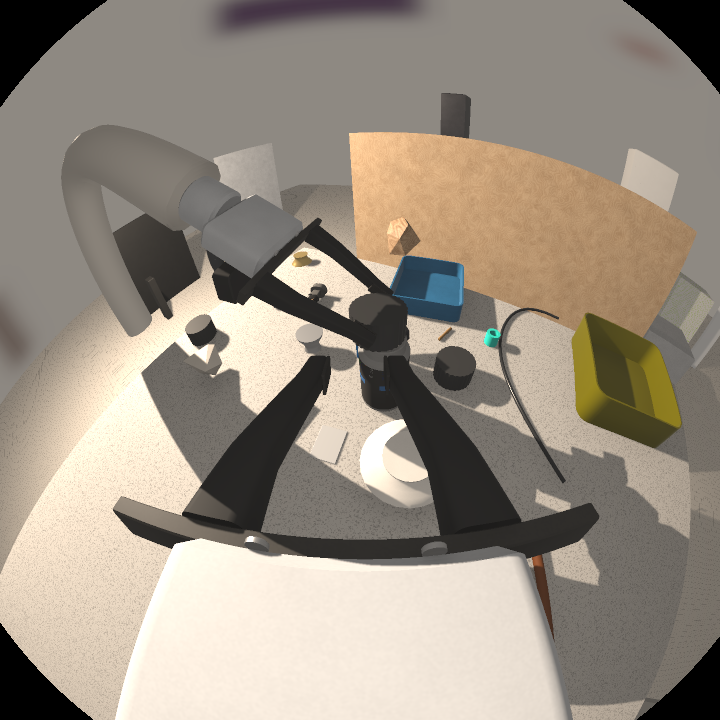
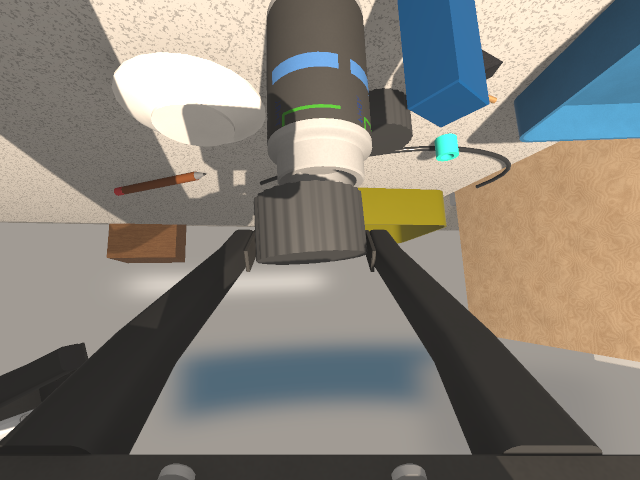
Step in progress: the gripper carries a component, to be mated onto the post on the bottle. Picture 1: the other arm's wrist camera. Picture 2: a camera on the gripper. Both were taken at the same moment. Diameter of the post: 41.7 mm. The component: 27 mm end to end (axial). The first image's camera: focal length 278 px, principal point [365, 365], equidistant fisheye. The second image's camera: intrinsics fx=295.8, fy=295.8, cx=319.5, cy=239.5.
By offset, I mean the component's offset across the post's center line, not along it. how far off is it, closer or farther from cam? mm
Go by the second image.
closer, 4.2 mm
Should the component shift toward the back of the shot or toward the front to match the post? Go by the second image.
Toward the back
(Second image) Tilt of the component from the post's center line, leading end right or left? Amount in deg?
Left, 2 degrees
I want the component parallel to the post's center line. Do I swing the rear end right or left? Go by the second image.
Left
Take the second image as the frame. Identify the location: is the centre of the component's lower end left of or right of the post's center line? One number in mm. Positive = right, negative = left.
-6.4
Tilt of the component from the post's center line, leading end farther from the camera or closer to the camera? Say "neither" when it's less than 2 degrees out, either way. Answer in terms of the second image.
neither
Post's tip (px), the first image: [384, 337]
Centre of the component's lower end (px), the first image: [378, 333]
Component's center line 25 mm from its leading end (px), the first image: [378, 310]
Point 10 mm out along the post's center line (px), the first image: [384, 328]
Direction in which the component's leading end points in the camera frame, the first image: [0.03, 0.69, 0.72]
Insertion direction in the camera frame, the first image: [0.04, 0.66, 0.75]
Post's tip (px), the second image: [321, 183]
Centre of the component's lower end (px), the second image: [308, 200]
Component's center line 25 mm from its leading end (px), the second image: [312, 253]
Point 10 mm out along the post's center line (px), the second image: [321, 203]
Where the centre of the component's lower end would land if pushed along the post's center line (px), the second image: [307, 180]
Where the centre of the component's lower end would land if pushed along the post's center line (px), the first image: [378, 340]
